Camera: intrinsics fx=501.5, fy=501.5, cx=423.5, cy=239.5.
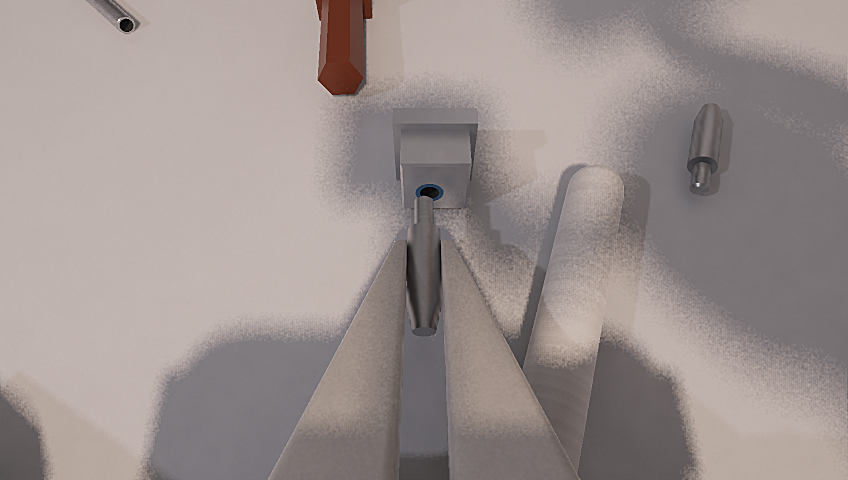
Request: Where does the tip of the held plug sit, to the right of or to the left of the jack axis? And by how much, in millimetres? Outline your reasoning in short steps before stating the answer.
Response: Leading end at (423, 199), jack at (429, 192)
Gap along the axis ≈ 7.1 mm
Pushed straight in, it lands at (423, 180)
Its miss has a component of 5.5 px to the left
Scale that way ≈ 3.35 px/mm
Offset = 5.5 / 3.35 = 1.6 mm
=> 1.6 mm left
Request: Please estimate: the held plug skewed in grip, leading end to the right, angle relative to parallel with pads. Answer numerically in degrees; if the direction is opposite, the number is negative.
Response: 0
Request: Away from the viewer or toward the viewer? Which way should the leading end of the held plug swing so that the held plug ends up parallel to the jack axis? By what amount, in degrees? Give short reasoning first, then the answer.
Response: Leading end at (423, 199)
30 mm back along its center line: (423, 294)
If it were straight, that would be at (424, 293)
The difference has a component of 0.2 px away from the viewer
At about 1.79 px/mm, that's 0.2 / 1.79 = 0.1 mm
Its rear end leans asin(0.1 / 30) = 0° that way
=> 0°
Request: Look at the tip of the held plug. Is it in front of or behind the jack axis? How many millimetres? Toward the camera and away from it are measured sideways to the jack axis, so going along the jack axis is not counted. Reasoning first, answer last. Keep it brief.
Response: Leading end at (423, 199), jack at (429, 192)
Gap along the axis ≈ 7.1 mm
Pushed straight in, it lands at (423, 180)
Its miss has a component of 12.3 px toward the viewer
Scale that way ≈ 2.12 px/mm
Offset = 12.3 / 2.12 = 5.8 mm
=> 5.8 mm in front
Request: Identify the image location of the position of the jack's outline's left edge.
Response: (419, 192)
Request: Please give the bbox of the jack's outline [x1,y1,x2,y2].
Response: [419, 186, 439, 198]
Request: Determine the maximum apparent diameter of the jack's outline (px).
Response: 19
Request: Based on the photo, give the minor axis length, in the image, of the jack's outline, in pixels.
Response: 12
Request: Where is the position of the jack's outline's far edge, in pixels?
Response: (429, 198)
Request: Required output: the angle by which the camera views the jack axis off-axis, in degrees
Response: 52
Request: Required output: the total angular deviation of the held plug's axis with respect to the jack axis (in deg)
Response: 0
